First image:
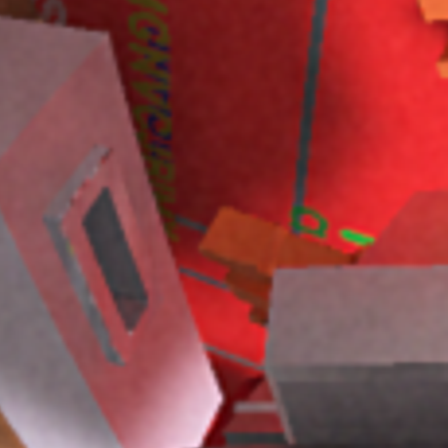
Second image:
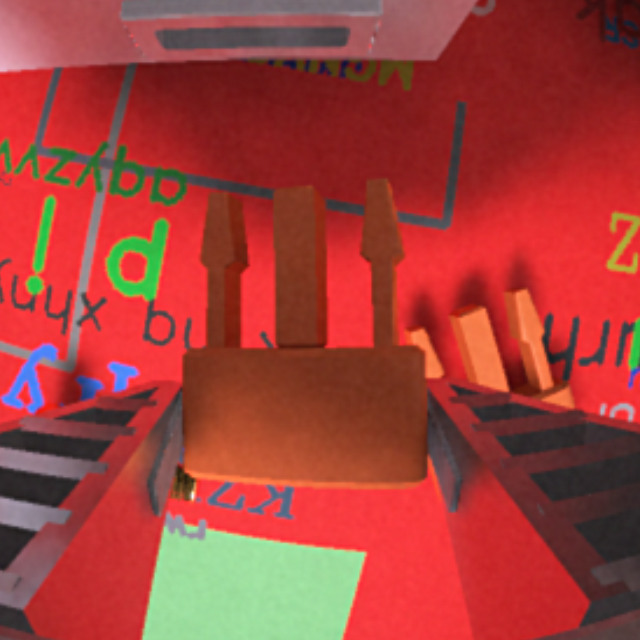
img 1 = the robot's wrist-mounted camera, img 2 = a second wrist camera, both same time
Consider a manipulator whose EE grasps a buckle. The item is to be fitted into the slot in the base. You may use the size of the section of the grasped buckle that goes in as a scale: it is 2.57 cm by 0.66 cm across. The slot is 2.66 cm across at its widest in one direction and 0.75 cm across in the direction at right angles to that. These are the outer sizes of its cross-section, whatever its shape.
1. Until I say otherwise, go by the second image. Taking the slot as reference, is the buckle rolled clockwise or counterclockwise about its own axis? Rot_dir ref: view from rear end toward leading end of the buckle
Counterclockwise
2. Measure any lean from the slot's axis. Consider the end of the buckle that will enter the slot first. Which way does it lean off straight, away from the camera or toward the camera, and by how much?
Away from the camera, 8.5°
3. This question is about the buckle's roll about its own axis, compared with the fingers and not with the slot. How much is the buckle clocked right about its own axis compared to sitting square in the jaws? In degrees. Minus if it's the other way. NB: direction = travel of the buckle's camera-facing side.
-14.2
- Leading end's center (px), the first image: (238,268)
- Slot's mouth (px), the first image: (117,264)
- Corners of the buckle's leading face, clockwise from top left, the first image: (223,205), (272,285), (252,323), (197,248)
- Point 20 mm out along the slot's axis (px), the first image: (235,296)
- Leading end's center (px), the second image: (300,192)
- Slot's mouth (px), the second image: (252,37)
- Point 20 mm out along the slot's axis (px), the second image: (250,180)
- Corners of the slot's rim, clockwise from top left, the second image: (151,30), (351,26), (346,47), (163,50)
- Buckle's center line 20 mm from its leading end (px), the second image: (302,349)
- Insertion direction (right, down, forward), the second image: [-0.01, -0.99, 0.15]
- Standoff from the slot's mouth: 21.6 mm
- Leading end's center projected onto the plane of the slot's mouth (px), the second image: (299,37)
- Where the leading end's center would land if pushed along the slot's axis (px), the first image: (107,234)
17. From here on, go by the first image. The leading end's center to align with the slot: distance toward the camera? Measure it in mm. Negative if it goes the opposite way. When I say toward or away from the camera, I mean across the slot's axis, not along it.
-5.2
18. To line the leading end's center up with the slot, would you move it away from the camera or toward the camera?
Away
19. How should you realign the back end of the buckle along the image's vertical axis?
Tilt it up
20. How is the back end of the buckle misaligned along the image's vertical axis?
Tilted down
